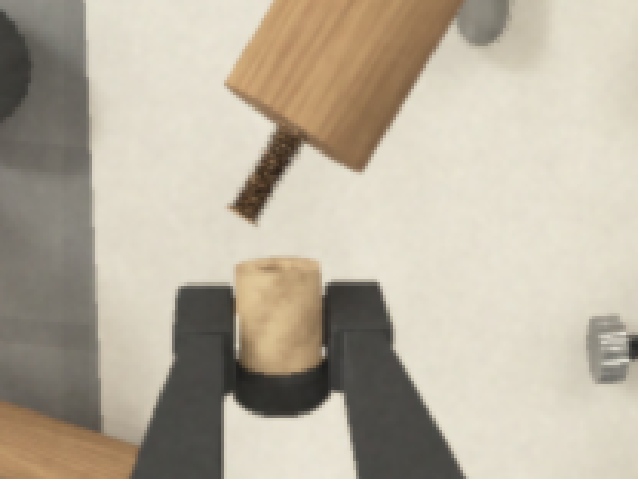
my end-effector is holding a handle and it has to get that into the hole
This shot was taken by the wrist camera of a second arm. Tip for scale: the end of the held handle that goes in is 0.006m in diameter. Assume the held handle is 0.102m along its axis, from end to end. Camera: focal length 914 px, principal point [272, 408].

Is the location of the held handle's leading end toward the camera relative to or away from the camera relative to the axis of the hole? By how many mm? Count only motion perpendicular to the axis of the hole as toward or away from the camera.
Unclear from this view: probably between 15.0 mm toward and 5.0 mm toward. A closer look or another angle would help.
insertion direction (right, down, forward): [0.04, 0.93, 0.37]
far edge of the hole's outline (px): [277, 261]
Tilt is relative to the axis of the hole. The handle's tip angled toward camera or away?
toward
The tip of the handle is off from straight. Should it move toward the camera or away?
away
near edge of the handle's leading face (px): [242, 218]
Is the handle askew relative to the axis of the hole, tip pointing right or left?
left
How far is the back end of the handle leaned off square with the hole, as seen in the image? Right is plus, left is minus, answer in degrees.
34°
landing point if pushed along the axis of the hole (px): [244, 276]
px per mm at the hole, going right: 6.1
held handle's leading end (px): [241, 217]
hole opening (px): [277, 265]
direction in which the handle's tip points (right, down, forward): [-0.53, 0.83, 0.19]
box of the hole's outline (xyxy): [257, 261, 298, 270]
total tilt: 35°
